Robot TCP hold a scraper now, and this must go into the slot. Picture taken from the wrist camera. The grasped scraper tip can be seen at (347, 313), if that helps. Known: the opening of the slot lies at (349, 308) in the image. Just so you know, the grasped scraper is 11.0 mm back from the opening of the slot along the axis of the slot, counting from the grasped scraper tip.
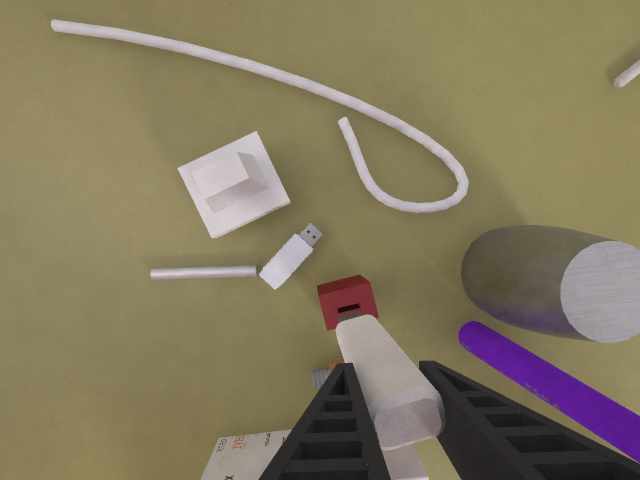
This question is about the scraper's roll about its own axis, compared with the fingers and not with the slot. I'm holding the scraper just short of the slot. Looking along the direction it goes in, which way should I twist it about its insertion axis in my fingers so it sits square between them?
Clockwise
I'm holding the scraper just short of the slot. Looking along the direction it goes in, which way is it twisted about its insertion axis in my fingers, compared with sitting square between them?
Counterclockwise
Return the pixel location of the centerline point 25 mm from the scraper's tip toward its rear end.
(354, 325)
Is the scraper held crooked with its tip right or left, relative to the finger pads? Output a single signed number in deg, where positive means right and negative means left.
-2
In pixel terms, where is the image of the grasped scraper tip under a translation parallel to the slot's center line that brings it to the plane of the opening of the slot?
(345, 309)
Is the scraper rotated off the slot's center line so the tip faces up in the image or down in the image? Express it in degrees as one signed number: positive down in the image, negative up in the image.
0
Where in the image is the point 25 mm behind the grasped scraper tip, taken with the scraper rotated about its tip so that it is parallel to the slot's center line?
(353, 325)
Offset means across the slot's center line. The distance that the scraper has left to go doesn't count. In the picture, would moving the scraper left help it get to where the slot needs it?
No
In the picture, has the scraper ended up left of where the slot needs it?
Yes
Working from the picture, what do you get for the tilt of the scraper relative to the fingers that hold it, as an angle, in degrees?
2
